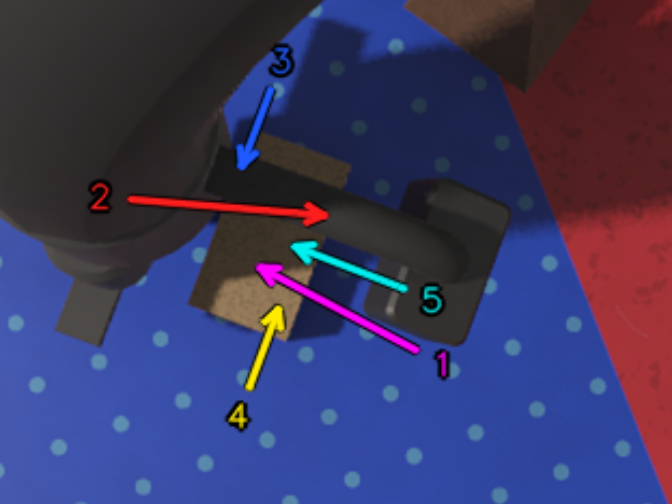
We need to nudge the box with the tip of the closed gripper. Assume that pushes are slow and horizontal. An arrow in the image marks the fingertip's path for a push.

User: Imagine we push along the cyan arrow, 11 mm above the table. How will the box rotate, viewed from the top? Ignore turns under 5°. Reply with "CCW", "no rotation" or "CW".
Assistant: no rotation
